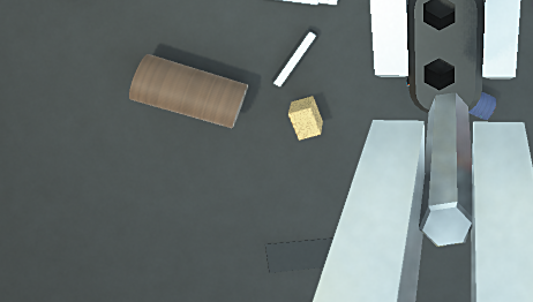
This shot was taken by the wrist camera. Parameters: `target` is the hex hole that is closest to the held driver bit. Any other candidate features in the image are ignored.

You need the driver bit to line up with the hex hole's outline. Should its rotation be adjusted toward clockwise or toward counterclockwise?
It should be adjusted toward counterclockwise.
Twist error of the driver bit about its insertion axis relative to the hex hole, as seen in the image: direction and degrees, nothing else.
clockwise 20°
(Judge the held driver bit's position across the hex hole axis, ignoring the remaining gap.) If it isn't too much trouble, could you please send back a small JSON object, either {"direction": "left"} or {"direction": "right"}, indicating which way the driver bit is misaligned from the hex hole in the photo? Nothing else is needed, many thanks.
{"direction": "right"}
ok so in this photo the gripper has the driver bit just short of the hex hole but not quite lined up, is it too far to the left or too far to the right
too far to the right
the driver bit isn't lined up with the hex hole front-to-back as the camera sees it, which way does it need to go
back, away from the camera
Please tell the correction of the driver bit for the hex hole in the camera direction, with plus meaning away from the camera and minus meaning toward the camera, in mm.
+1.3 mm
